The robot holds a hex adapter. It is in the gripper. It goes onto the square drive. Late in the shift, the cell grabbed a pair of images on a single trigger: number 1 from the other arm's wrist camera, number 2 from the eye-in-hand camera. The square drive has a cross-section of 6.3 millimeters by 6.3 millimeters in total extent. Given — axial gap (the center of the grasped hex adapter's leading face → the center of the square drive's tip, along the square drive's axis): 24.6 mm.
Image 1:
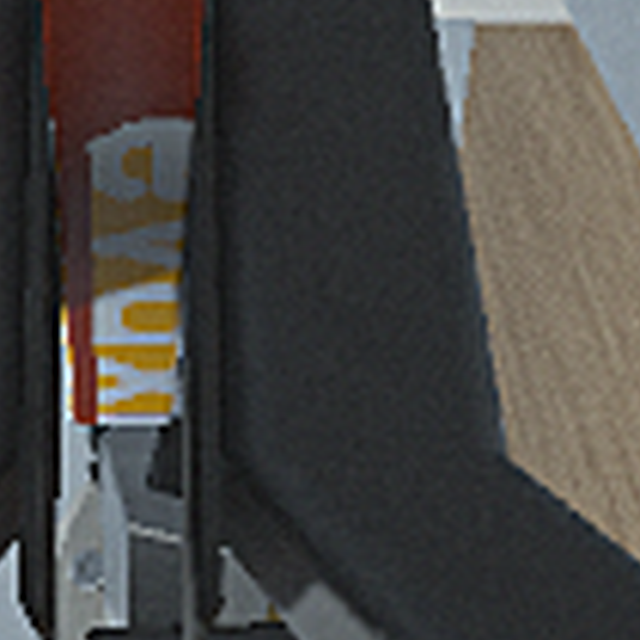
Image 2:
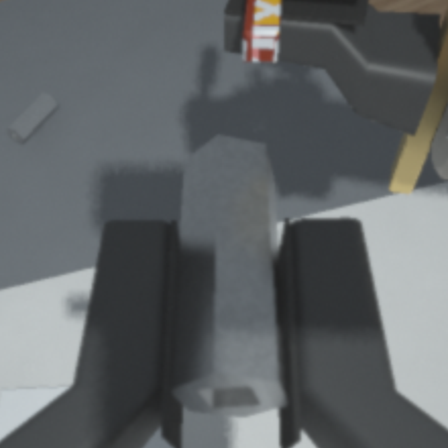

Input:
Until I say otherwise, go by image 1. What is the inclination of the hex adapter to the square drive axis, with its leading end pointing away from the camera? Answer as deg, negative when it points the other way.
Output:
5
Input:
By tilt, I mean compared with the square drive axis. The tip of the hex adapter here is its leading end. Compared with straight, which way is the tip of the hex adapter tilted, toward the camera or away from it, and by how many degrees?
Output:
Away from the camera, 5°
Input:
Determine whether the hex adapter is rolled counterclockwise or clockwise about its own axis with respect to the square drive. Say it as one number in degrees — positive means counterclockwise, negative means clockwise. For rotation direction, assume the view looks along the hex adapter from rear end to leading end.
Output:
14
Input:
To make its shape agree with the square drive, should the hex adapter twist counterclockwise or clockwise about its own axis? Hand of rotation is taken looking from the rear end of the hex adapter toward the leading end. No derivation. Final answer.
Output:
Clockwise
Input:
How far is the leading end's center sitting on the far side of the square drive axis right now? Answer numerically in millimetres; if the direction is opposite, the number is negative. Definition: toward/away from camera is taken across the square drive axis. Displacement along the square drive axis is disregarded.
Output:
4.1
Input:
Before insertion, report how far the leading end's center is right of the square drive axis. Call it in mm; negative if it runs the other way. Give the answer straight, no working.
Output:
5.6
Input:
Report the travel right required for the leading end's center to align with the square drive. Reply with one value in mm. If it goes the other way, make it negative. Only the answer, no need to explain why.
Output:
-5.6
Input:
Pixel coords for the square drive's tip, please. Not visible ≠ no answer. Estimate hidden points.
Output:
(121, 381)
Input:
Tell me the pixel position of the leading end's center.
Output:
(195, 460)
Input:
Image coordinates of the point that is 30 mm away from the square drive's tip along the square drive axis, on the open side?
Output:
(120, 526)
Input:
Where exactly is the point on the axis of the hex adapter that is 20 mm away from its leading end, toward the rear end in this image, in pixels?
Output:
(187, 555)
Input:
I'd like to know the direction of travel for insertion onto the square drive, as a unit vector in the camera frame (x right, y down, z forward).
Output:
[-0.06, -0.51, -0.86]
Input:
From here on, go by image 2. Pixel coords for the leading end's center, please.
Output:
(229, 167)
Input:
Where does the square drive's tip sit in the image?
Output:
(260, 49)
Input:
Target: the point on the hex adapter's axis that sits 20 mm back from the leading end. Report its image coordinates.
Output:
(230, 265)
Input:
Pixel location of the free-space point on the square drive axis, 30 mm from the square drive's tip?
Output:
(250, 166)
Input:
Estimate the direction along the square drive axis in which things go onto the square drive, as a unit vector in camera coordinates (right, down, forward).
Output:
[0.13, -0.83, 0.54]
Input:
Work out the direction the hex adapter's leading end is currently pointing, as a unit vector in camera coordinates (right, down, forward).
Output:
[0.05, -0.83, 0.55]
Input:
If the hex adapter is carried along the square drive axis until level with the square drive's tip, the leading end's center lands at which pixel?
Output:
(239, 76)
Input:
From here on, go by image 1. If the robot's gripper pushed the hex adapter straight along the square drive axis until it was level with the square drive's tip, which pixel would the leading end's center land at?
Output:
(211, 329)
